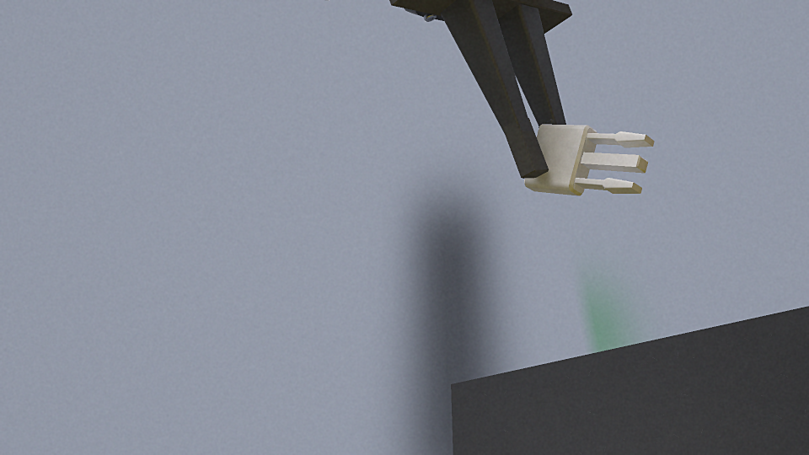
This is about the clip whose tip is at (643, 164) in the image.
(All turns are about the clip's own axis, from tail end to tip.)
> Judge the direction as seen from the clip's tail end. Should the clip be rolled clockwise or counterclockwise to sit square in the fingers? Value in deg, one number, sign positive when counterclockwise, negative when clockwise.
-20
